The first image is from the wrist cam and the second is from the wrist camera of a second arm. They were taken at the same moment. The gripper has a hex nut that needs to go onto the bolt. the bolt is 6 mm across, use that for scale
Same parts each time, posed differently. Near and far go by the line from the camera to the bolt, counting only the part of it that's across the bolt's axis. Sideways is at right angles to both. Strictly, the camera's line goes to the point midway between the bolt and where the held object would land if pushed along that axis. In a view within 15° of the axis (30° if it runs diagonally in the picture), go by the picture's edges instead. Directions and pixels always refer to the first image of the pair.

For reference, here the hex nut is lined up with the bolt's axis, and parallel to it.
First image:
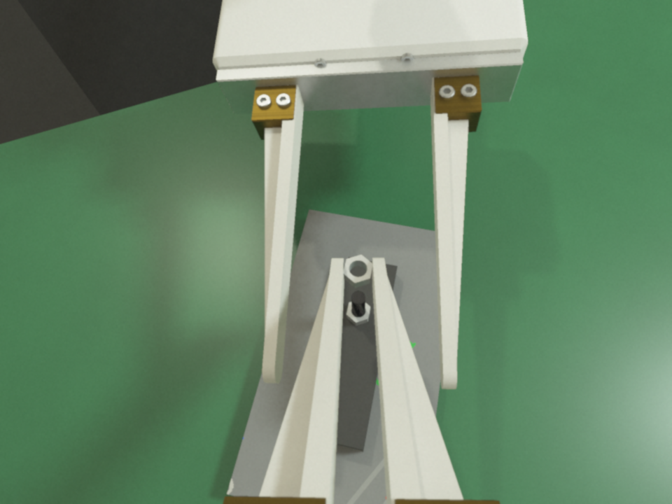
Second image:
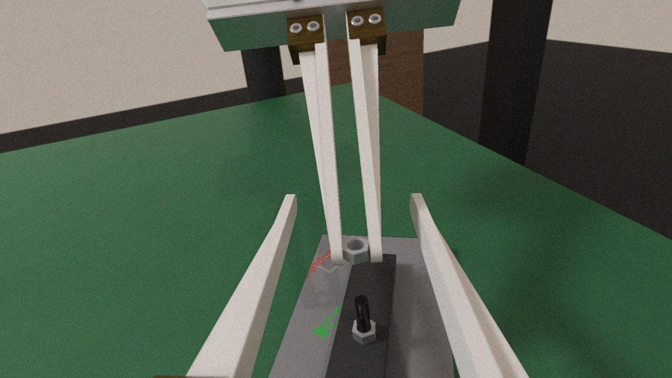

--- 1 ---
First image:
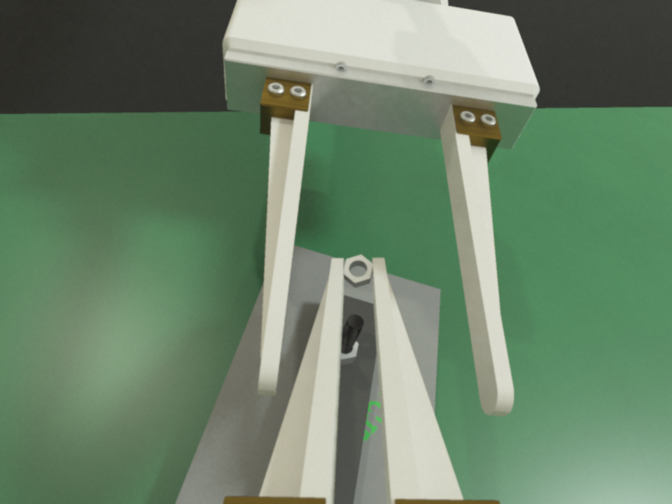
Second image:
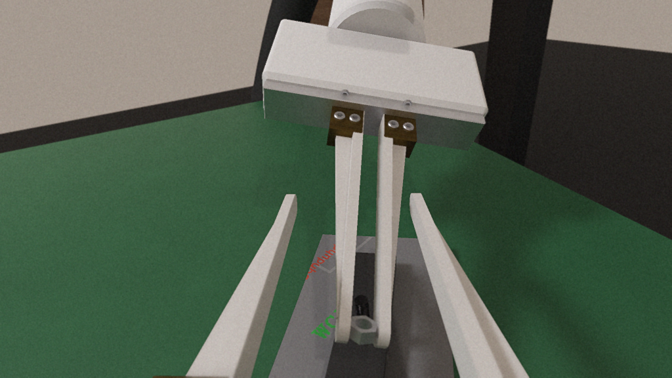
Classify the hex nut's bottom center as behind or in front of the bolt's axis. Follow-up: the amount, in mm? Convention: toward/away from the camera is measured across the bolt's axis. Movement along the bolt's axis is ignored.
18.0 mm behind
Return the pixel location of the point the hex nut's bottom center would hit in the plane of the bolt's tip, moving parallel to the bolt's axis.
x=356, y=277

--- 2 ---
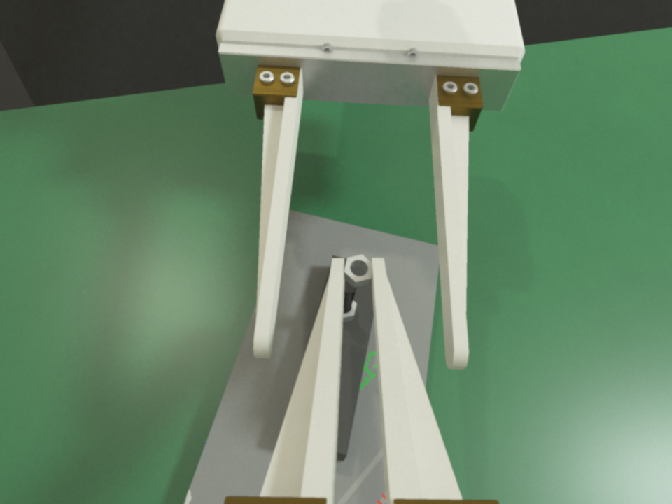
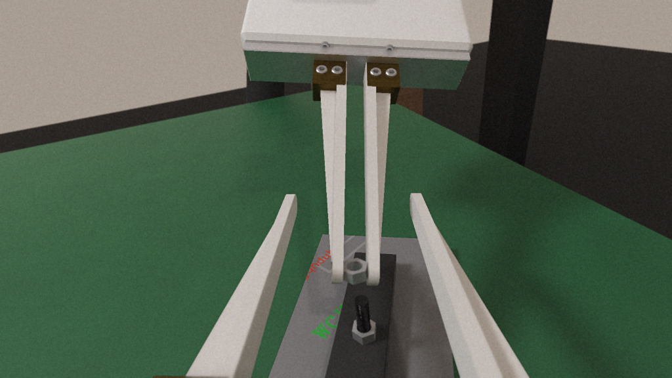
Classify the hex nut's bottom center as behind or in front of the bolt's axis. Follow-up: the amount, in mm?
1.2 mm in front
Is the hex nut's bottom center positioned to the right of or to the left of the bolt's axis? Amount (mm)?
1.6 mm right
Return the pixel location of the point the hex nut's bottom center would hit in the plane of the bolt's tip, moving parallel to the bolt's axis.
x=352, y=290

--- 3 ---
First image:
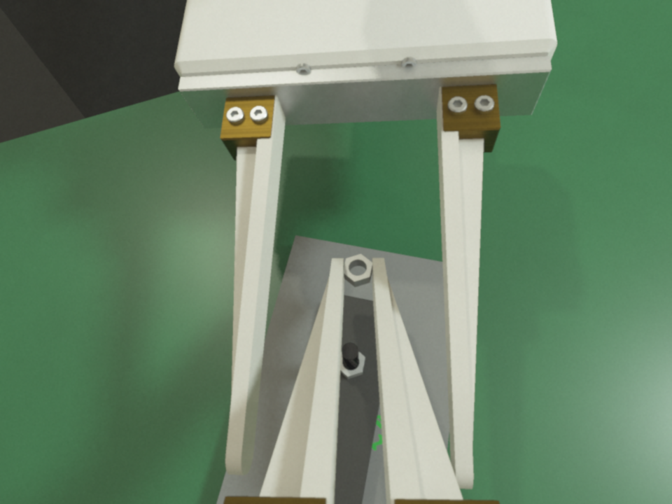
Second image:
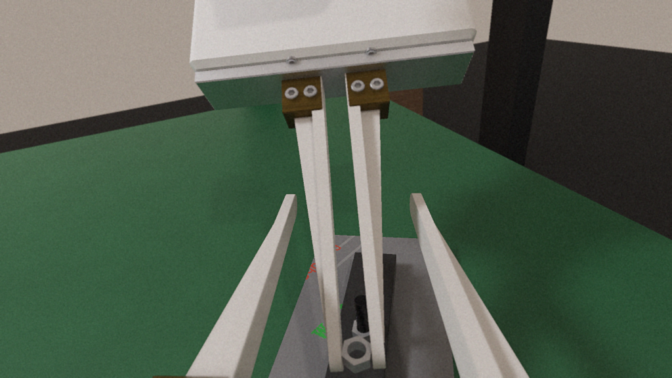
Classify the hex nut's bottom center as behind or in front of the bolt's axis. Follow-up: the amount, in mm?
27.4 mm behind
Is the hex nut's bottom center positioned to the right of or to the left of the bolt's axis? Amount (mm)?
3.8 mm right
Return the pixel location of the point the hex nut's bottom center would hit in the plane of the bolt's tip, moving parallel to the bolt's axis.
x=358, y=275

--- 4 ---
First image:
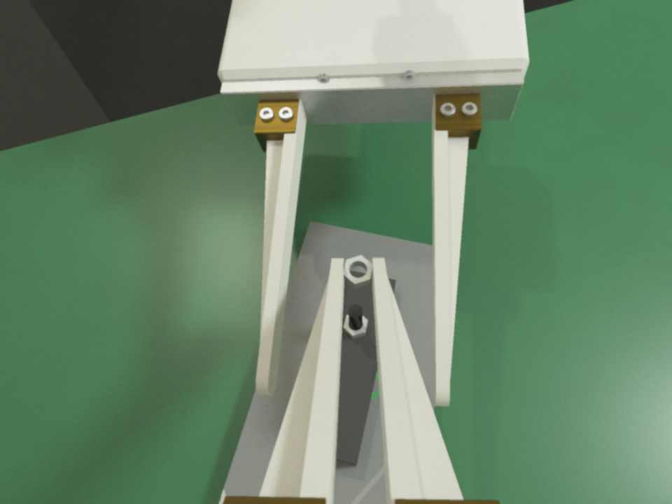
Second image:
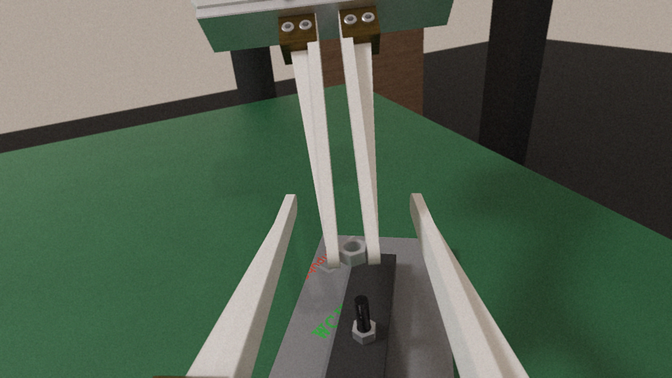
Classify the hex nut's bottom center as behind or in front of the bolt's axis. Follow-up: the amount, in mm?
4.2 mm behind
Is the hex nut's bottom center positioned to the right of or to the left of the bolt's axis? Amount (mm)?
1.3 mm right
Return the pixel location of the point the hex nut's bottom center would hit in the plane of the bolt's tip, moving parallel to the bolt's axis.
x=358, y=301

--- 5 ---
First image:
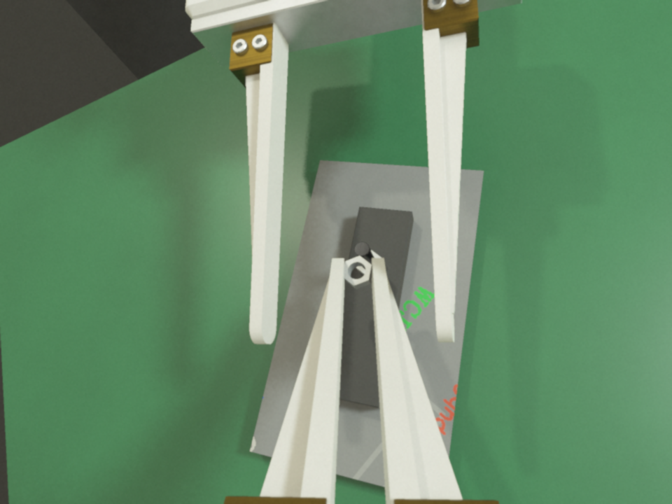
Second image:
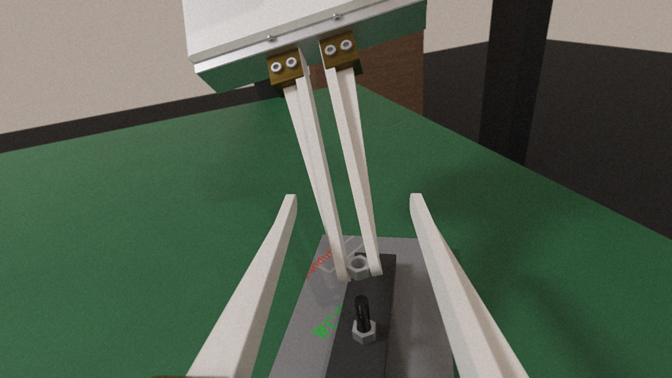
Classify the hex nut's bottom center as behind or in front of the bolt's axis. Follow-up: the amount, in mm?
10.3 mm in front
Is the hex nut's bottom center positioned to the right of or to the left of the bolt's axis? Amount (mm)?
5.5 mm left
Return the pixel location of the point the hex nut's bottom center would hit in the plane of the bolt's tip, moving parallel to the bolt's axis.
x=361, y=278
